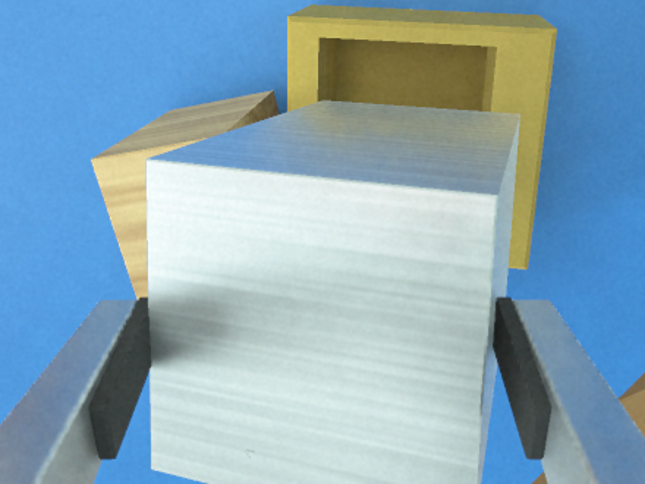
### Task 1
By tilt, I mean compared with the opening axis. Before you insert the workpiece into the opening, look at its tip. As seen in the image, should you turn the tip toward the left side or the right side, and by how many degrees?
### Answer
The left side, 9 degrees

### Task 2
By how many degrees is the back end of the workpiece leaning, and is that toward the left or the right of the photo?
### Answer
9°, toward the left.

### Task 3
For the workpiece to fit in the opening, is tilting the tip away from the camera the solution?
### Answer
No

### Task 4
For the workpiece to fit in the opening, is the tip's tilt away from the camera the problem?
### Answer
Yes

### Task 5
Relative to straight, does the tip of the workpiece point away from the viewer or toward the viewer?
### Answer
away

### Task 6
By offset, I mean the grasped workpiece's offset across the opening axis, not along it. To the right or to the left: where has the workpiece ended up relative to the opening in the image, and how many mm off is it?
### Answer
To the right, 6.9 mm

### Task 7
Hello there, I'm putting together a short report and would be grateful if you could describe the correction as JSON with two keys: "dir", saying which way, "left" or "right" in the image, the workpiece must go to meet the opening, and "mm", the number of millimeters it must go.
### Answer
{"dir": "left", "mm": 6.9}

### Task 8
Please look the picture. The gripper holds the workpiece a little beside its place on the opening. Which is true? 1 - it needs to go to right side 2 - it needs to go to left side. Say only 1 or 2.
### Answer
2

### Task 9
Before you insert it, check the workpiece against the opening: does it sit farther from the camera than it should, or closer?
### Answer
Farther

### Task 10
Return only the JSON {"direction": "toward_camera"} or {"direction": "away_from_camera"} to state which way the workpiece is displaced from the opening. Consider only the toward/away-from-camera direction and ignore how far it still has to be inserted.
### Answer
{"direction": "away_from_camera"}

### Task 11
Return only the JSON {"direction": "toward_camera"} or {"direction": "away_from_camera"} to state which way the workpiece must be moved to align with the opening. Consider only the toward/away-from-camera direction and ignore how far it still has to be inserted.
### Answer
{"direction": "toward_camera"}
